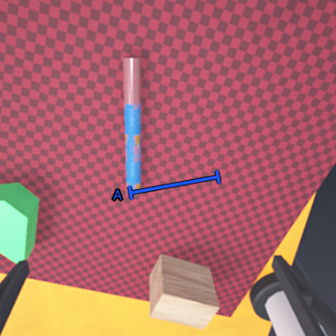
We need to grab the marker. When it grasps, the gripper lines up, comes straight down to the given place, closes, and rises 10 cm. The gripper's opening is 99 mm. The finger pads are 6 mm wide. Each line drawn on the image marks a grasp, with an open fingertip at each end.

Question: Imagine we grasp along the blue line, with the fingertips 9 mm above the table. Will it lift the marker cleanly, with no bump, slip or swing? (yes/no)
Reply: no
